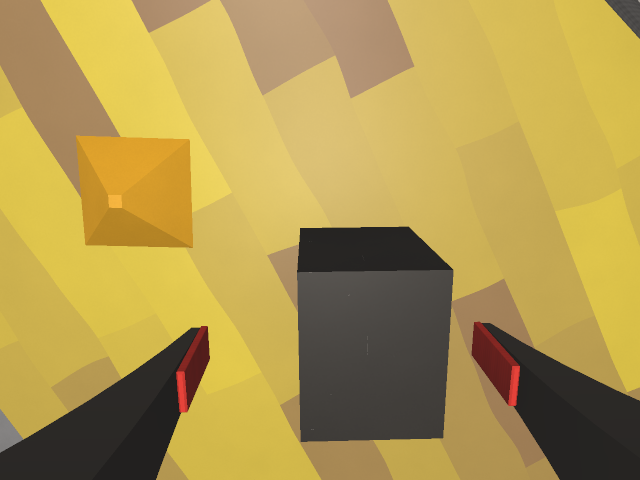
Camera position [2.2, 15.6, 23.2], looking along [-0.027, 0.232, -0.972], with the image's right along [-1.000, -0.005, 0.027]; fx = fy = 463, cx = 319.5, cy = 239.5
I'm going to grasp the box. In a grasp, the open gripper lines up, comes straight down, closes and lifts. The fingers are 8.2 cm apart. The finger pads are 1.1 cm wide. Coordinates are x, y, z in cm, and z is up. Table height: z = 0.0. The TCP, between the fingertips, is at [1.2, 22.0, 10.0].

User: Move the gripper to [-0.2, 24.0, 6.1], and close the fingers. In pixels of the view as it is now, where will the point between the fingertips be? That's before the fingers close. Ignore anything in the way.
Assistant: [367, 343]

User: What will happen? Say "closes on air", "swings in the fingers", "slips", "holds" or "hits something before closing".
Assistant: holds

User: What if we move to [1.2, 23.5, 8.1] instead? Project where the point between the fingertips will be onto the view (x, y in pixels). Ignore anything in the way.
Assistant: [337, 356]

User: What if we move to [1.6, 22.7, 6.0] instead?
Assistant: [324, 313]
